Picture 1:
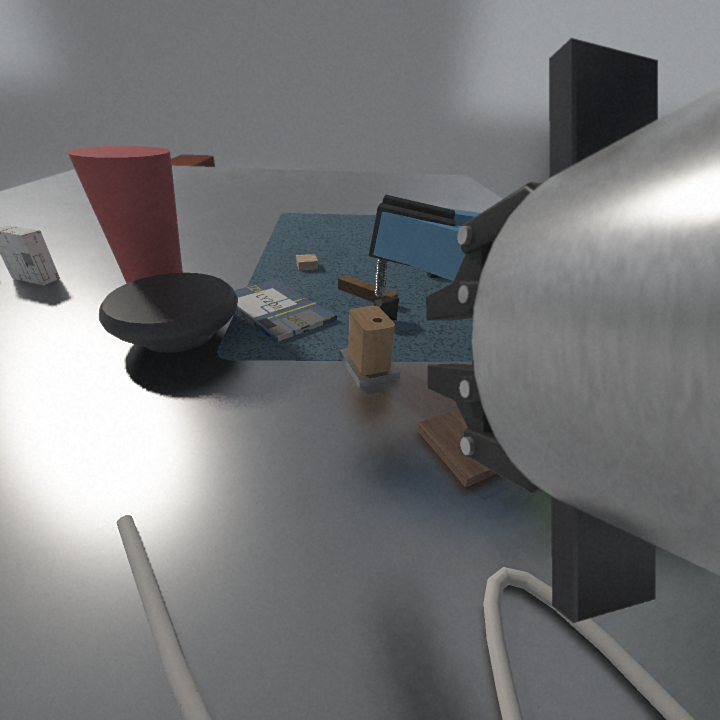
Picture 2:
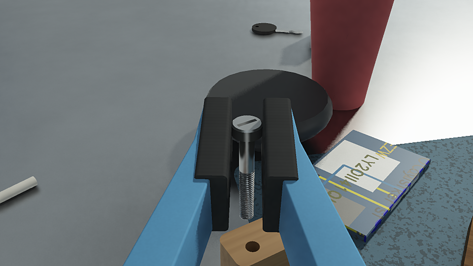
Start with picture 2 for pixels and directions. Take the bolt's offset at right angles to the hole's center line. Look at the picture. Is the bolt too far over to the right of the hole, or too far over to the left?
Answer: left

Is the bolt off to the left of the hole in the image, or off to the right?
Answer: It's off to the left.
